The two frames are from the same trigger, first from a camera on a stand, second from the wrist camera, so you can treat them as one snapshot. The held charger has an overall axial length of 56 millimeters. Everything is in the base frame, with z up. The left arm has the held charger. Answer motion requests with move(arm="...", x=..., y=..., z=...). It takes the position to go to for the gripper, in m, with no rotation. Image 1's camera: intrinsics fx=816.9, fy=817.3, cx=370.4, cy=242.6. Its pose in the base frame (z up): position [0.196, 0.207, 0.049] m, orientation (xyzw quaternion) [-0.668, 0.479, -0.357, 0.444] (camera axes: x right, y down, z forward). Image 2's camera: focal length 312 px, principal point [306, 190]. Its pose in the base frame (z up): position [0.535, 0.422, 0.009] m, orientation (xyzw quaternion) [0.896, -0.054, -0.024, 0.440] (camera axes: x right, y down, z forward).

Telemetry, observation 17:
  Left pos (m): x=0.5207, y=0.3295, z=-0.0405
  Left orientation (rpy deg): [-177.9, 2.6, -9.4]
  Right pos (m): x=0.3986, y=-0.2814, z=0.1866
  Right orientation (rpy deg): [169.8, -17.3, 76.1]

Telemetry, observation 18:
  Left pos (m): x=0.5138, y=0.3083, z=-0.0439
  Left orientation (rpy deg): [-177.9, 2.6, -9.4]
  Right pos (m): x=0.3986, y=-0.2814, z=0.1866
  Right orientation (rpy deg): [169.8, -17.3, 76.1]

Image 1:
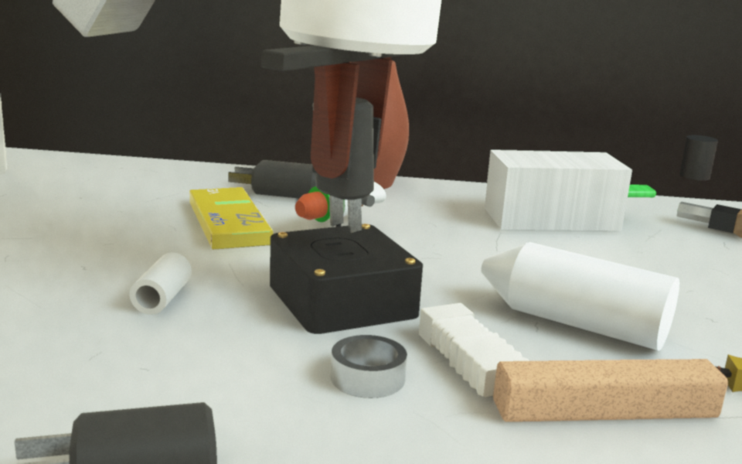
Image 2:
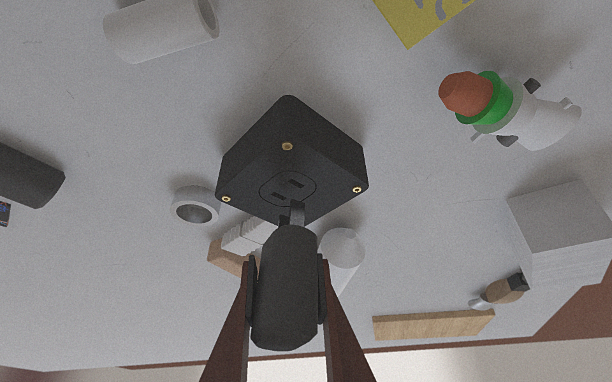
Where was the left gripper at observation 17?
x=0.5207, y=0.3295, z=-0.0405

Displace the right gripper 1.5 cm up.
move(arm="right", x=0.3986, y=-0.2814, z=0.2016)
